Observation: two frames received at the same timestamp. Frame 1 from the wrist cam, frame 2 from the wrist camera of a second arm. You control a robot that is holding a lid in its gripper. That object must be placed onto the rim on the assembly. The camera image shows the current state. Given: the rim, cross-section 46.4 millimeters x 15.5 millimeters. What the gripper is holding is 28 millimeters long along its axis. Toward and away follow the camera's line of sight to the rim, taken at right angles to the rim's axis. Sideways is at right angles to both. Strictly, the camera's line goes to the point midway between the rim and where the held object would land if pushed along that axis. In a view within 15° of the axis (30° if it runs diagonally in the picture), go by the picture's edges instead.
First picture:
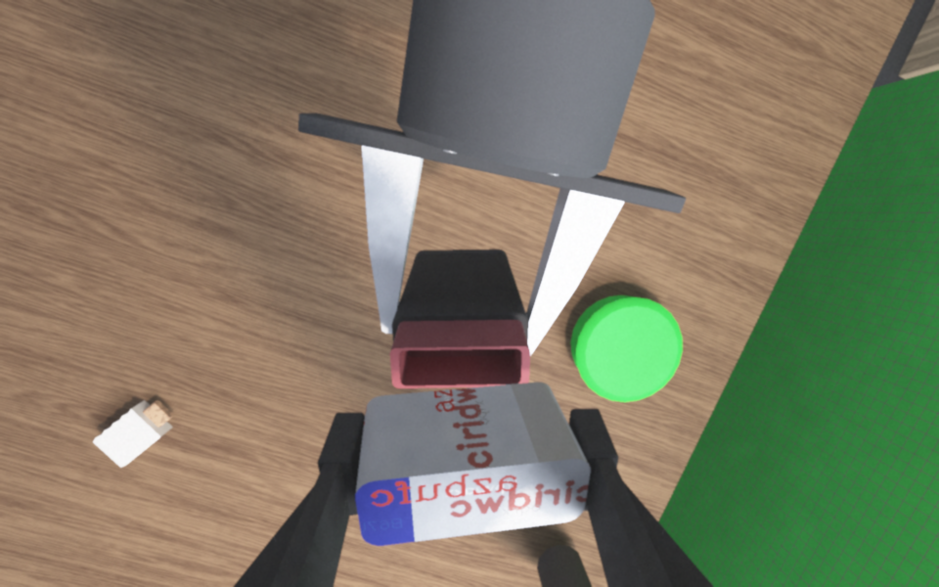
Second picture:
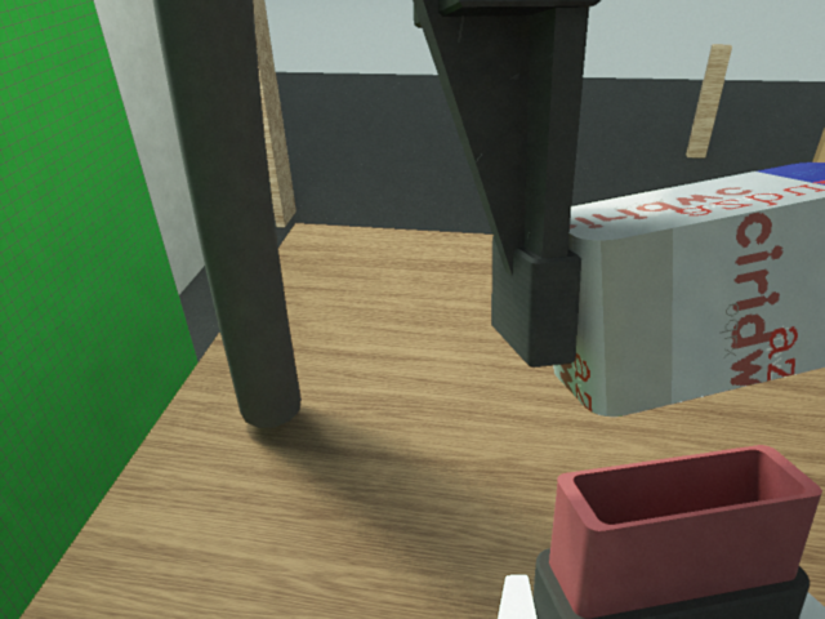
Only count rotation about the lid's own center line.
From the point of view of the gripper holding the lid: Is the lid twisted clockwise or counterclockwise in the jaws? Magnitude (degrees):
0°

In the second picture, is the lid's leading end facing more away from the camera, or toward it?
Away
